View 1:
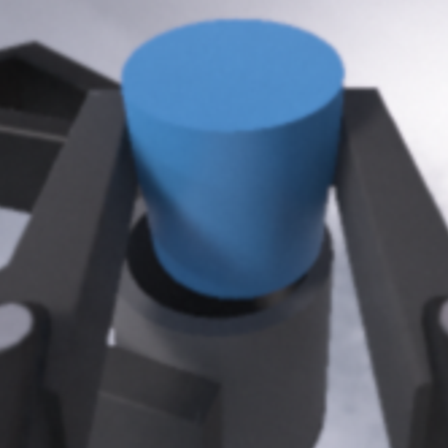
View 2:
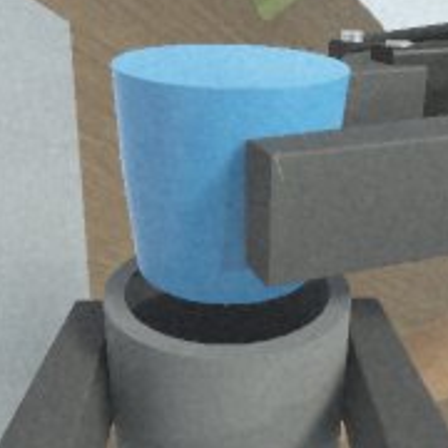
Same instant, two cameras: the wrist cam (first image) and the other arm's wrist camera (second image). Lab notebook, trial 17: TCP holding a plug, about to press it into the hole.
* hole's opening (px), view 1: [220, 242]
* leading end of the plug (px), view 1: [238, 231]
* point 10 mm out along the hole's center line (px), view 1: [219, 188]
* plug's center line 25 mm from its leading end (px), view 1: [233, 87]
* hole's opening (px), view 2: [227, 286]
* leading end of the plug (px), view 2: [226, 258]
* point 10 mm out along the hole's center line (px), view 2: [226, 221]
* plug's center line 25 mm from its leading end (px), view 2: [230, 87]
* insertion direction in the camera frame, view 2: [0.00, 0.93, 0.37]
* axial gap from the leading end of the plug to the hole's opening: 0.0029 m
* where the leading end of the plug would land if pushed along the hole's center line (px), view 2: [226, 276]
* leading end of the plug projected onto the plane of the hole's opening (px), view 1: [238, 246]

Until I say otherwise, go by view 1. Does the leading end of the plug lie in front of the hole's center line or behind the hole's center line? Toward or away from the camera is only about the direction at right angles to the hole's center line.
in front

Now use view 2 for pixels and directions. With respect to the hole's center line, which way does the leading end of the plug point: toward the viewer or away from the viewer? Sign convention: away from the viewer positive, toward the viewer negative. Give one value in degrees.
0

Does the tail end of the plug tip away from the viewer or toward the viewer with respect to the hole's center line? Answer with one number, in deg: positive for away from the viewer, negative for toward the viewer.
0
